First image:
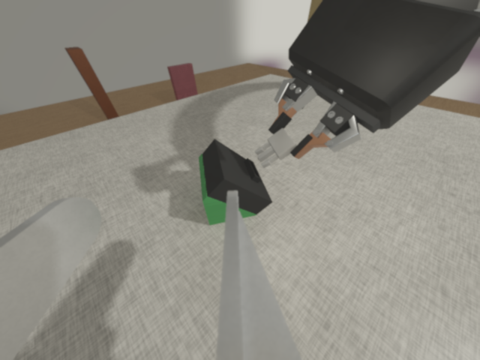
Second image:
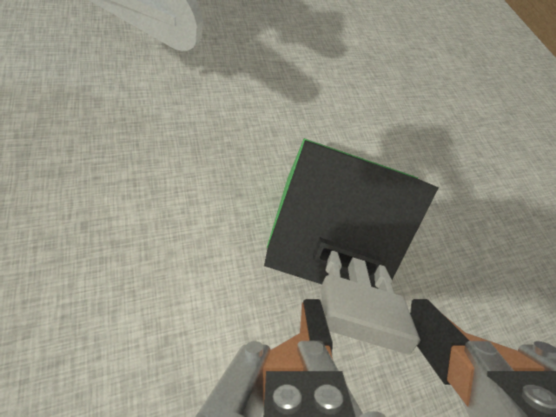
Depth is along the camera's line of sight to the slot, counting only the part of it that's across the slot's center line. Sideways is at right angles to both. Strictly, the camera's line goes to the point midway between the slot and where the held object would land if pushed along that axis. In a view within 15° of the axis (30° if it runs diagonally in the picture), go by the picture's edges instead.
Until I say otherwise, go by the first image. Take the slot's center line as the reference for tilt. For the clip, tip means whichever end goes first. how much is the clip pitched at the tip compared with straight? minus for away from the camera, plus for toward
+5.7°
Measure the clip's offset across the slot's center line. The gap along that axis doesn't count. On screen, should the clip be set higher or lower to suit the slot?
lower
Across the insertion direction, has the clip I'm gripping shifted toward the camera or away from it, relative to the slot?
It has shifted toward the camera.
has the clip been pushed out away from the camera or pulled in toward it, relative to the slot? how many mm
pulled in toward the camera, 4 mm
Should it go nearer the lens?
No
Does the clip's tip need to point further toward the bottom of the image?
Yes
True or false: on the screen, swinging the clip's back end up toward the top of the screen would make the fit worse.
False
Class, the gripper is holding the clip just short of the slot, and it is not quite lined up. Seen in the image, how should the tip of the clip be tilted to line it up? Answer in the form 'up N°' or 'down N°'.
down 8.9°
